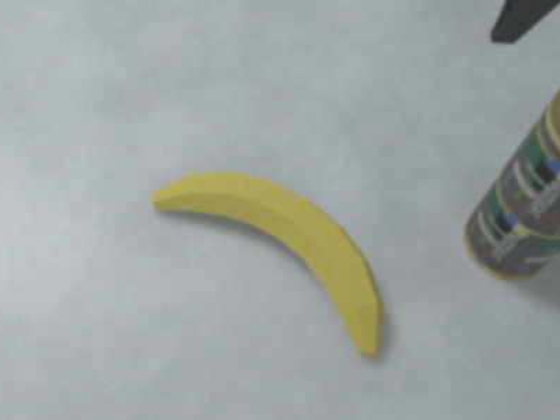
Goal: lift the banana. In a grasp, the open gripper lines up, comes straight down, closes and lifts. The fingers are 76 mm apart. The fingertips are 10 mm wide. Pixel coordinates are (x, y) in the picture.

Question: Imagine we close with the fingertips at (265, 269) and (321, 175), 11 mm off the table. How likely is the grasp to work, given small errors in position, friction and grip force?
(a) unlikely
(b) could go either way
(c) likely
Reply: c
